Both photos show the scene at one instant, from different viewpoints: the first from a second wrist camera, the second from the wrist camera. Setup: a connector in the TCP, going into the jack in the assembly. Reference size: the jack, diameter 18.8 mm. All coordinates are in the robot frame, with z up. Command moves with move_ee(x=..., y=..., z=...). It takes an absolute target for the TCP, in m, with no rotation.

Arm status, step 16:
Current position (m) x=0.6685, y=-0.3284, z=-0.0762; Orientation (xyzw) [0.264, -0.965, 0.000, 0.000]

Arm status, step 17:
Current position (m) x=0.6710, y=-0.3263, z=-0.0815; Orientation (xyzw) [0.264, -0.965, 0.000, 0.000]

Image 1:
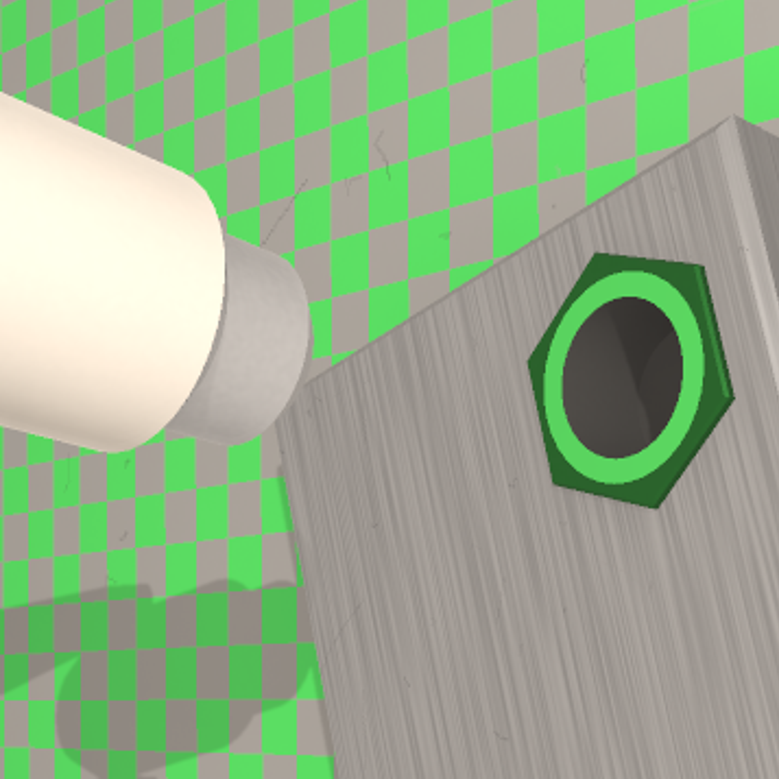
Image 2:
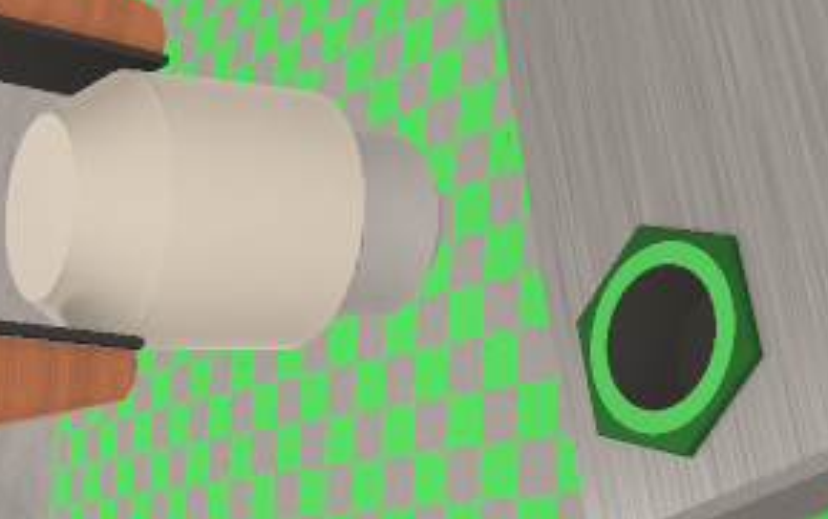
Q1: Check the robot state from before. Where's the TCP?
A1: x=0.6710, y=-0.3263, z=-0.0815

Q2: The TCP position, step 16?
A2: x=0.6685, y=-0.3284, z=-0.0762

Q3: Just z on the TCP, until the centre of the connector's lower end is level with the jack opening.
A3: move_ee(x=0.6710, y=-0.3263, z=-0.1260)

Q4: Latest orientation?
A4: [0.264, -0.965, 0.000, 0.000]
